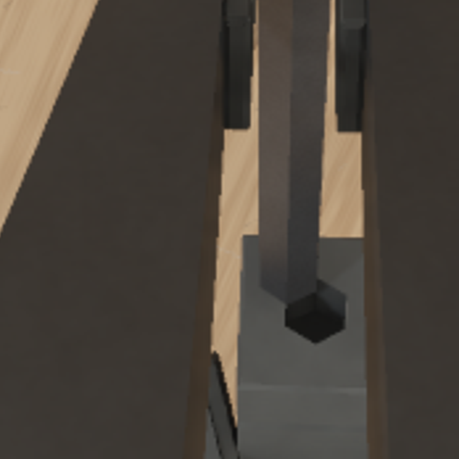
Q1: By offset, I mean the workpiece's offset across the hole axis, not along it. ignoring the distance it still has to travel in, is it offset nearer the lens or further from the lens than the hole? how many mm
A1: further from the lens, 3.2 mm
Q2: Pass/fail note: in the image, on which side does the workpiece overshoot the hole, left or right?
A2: Left
